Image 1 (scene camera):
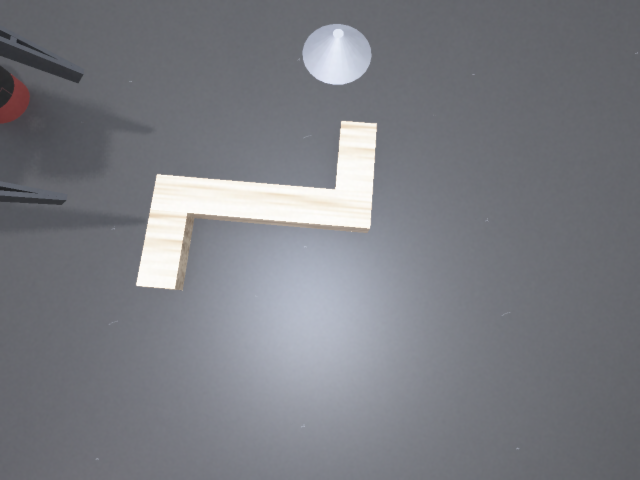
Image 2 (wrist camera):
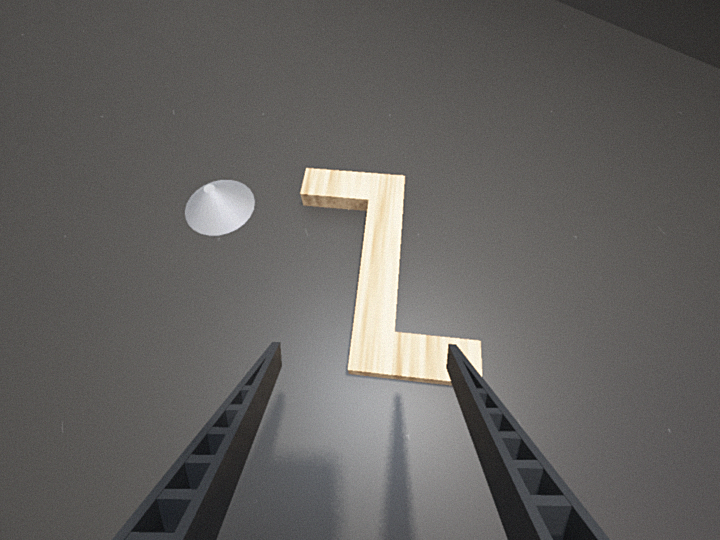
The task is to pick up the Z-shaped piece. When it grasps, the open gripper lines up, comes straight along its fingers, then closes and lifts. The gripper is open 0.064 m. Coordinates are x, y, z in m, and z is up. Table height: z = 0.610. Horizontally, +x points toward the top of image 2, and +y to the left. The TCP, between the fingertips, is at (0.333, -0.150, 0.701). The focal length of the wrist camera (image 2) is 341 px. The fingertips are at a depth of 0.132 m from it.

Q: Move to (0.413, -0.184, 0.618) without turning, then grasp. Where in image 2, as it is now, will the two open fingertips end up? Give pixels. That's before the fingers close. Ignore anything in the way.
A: (365, 267) and (456, 268)

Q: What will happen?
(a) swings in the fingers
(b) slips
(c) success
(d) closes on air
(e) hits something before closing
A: e

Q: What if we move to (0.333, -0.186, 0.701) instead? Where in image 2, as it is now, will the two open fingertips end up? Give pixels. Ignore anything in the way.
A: (373, 353) and (540, 355)

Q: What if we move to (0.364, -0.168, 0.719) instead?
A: (325, 260) and (494, 262)

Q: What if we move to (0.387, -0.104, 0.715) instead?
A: (177, 217) and (328, 218)

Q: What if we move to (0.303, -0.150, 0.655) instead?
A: (295, 441) and (432, 443)

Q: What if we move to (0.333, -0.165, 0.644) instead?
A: (331, 378) and (451, 379)

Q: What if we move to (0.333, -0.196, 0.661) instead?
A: (390, 372) and (522, 373)

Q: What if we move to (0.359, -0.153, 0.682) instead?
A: (300, 307) and (436, 308)

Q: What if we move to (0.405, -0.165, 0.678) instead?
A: (331, 230) and (450, 231)
